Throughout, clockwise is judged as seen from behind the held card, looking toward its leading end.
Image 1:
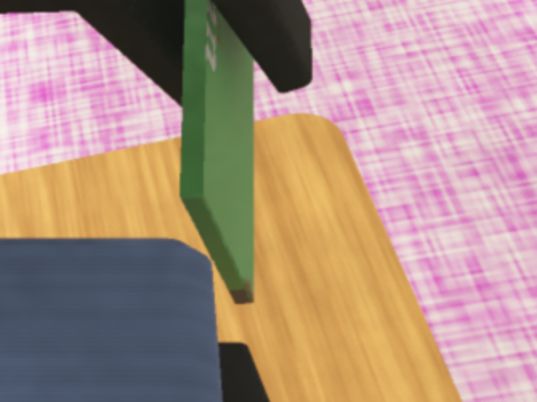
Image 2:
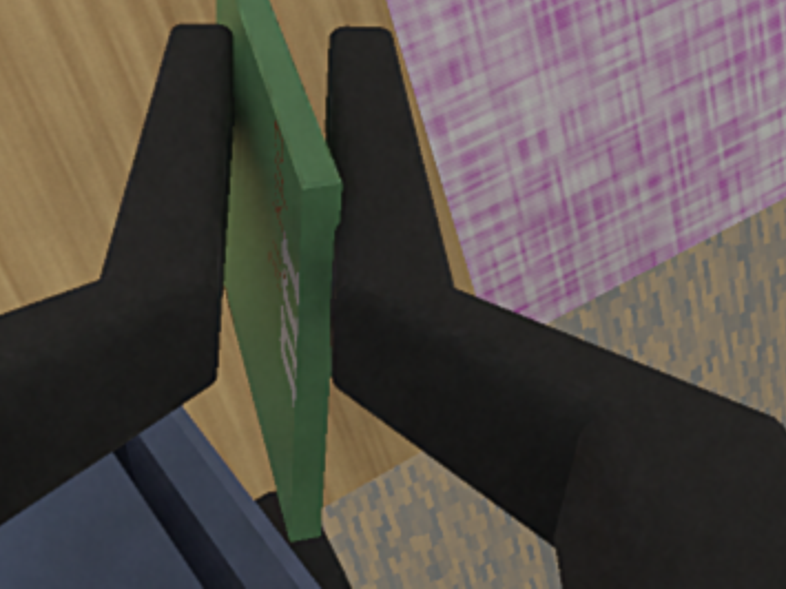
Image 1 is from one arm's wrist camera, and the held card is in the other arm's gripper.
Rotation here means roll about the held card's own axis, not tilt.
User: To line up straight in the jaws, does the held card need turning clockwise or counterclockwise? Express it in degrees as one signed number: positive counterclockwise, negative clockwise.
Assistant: -14

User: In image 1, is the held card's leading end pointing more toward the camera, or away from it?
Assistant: toward
